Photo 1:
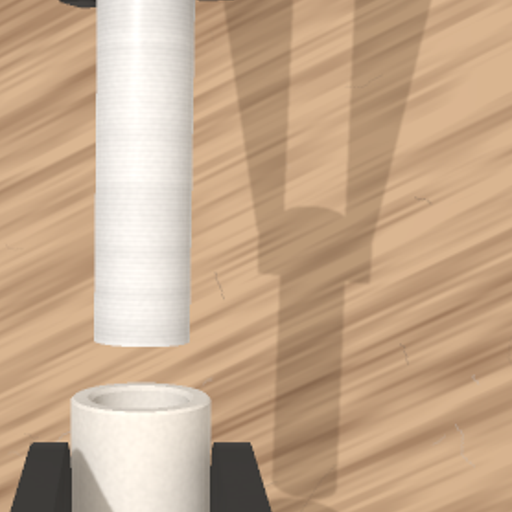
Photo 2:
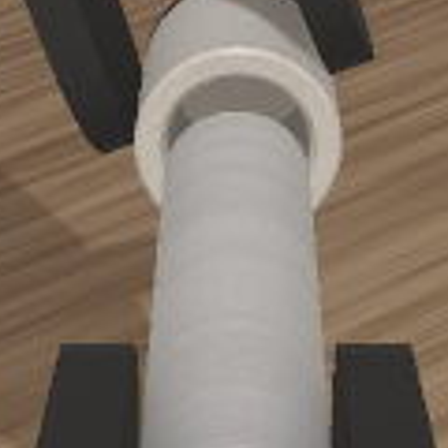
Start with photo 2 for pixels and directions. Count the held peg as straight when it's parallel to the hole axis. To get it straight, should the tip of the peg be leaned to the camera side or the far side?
Lean it 2° to the far side.

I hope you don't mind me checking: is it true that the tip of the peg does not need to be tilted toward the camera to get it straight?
Yes

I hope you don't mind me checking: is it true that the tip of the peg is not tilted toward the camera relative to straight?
No
